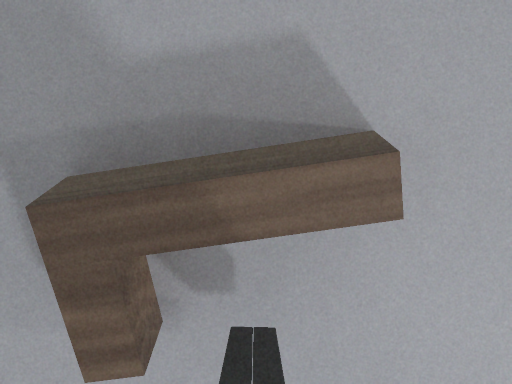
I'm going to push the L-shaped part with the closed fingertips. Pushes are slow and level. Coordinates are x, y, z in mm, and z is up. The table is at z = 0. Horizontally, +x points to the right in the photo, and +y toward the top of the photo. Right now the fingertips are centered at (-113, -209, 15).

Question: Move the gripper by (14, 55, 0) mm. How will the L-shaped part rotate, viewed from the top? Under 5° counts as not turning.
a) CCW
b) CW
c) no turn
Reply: a

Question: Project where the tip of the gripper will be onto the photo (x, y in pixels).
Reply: (305, 166)

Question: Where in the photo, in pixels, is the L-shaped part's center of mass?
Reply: (186, 226)
